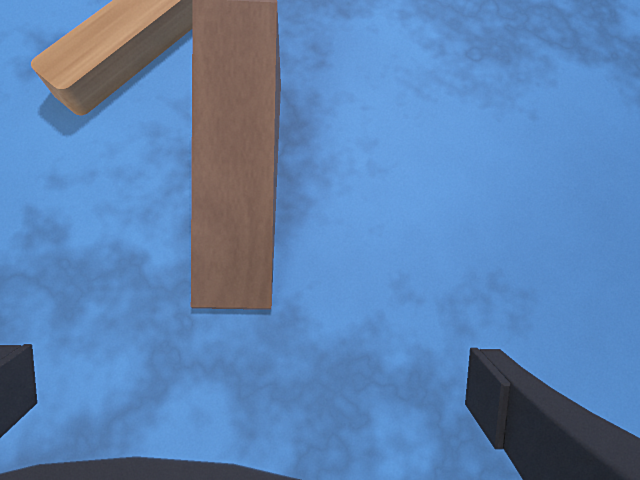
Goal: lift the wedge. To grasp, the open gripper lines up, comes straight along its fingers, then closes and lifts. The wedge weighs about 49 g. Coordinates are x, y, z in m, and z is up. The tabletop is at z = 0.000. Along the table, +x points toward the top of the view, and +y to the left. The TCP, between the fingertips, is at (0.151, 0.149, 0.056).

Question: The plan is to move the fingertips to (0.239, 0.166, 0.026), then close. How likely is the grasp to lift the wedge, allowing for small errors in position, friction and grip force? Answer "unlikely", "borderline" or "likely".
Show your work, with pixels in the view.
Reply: Open fingertips: (81, 129) and (371, 137)
Their height above the table: 0.026 m
Way in: clear.
The fingers overlap it by 0.004 m from their tips.
Width at the pads: 0.029 m
Once gripped, the pads press on it head-on.
Weight: about 49 g
Center of mass: (238, 133)
The pads can hold that.
Answer: likely

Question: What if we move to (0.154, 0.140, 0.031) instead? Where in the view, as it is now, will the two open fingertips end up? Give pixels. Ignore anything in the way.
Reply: (115, 369) and (467, 371)

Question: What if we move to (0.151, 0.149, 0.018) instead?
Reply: (98, 381) and (426, 382)
